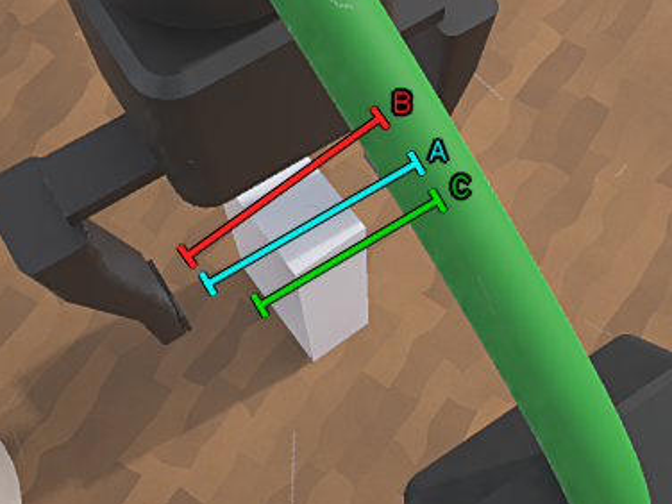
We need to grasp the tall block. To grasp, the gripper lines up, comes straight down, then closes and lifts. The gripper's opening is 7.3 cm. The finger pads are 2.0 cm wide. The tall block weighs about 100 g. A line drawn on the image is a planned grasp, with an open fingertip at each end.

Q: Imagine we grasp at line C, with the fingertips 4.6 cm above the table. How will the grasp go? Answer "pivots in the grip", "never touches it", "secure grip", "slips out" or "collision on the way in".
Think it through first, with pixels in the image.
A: Open fingertips: (259, 305) and (437, 200)
Way in: clear.
The fingers overlap it by 4.4 cm from their tips.
Width at the pads: 3.0 cm
Once gripped, the pads press on it head-on.
Weight: about 100 g
Center of mass: (296, 250), 1.1 cm horizontally from the middle of where it's gripped
The pads can hold that.
Answer: secure grip
